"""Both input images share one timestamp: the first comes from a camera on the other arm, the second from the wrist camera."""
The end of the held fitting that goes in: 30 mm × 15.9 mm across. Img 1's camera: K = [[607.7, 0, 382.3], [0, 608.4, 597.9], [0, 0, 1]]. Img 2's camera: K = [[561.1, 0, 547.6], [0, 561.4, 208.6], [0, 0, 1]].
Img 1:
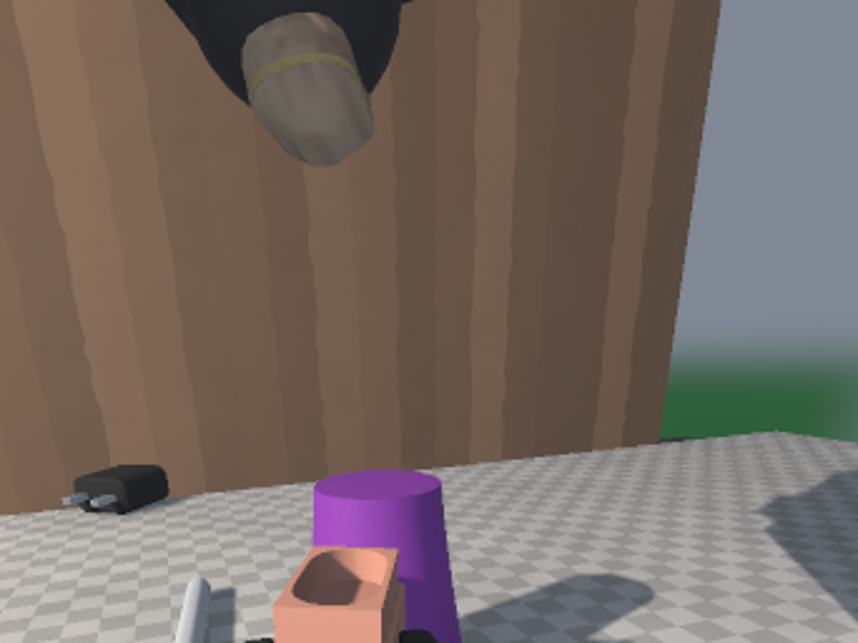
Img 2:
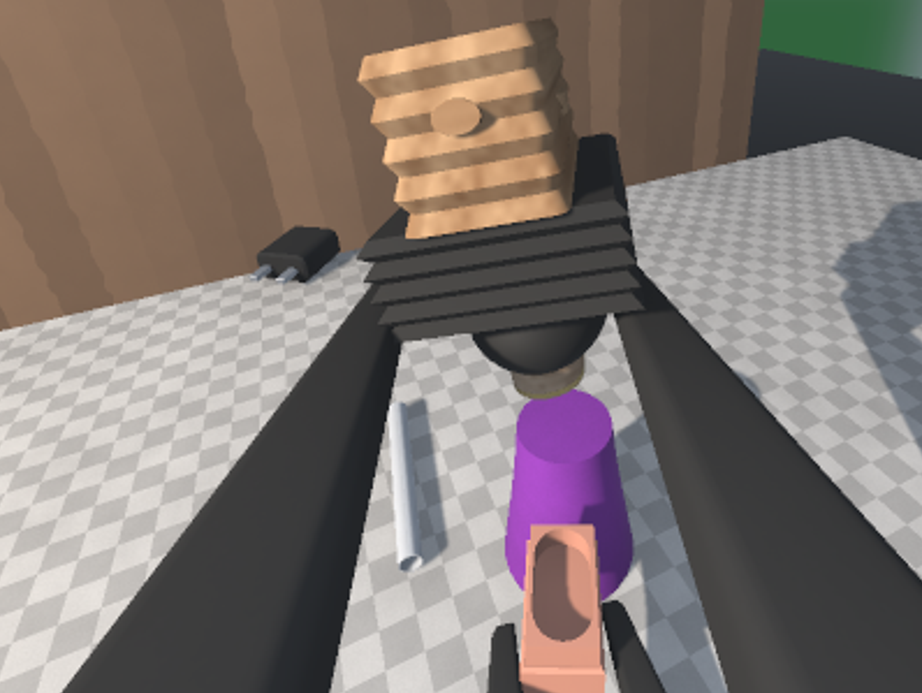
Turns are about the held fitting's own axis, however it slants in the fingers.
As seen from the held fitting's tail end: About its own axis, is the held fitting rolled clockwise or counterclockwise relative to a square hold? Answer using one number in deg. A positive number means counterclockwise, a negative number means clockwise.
-9
